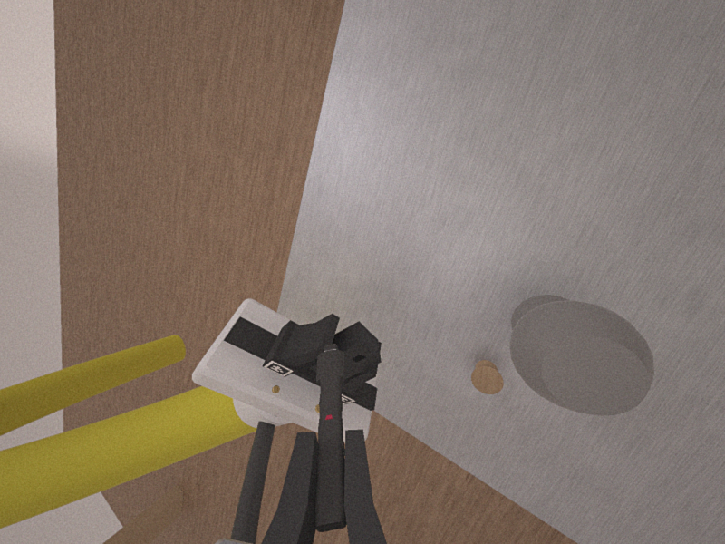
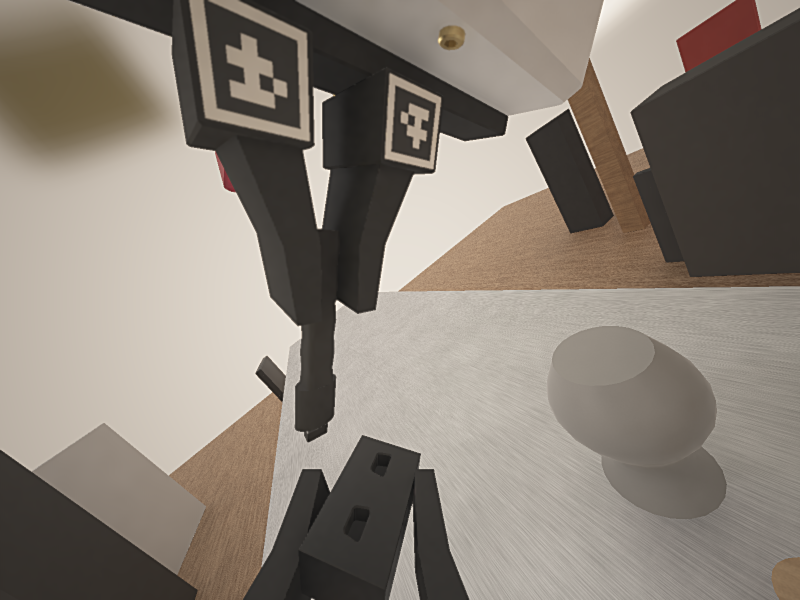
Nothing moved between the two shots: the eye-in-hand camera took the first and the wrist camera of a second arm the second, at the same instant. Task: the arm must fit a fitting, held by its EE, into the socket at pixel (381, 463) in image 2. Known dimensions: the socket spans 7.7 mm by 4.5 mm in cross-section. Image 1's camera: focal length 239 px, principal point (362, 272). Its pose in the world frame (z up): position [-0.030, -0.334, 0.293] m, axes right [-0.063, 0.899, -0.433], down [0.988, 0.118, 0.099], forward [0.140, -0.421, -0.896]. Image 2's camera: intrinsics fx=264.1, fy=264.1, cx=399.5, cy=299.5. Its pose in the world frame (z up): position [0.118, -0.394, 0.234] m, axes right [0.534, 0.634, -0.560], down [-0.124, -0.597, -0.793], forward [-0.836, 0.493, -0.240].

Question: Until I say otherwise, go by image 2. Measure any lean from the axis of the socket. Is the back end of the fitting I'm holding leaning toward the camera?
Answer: No.
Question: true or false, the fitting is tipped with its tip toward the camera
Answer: true
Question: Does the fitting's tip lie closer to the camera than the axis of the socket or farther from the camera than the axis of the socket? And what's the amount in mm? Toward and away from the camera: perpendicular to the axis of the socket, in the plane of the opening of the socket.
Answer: 8.0 mm farther
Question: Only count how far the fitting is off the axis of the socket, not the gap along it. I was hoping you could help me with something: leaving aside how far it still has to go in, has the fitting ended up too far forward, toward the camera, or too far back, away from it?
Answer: back
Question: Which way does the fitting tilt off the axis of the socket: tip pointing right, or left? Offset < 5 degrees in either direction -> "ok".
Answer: ok
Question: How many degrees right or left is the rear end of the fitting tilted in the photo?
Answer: 2° right.
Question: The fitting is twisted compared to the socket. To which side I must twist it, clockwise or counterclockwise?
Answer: Counterclockwise
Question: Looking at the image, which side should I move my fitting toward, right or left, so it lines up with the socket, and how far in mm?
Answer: Right, 21.2 mm
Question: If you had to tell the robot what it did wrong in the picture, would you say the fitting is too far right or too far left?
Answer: I'd say it's too far left.
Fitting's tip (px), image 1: (330, 346)
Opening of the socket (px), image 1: (358, 358)
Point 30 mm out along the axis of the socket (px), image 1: (361, 413)
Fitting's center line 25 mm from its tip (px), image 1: (330, 393)
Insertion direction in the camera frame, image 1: [-0.05, -0.55, 0.83]
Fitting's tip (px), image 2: (314, 434)
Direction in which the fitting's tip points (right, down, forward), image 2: [-0.11, 0.96, 0.25]
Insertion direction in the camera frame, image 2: [-0.09, 0.94, 0.32]
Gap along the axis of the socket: 5.1 mm
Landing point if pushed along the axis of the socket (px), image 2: (315, 446)
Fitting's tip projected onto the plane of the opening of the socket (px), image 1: (331, 339)
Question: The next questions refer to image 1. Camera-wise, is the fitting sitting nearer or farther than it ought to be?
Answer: nearer
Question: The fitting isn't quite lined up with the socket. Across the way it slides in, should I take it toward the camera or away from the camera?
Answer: away
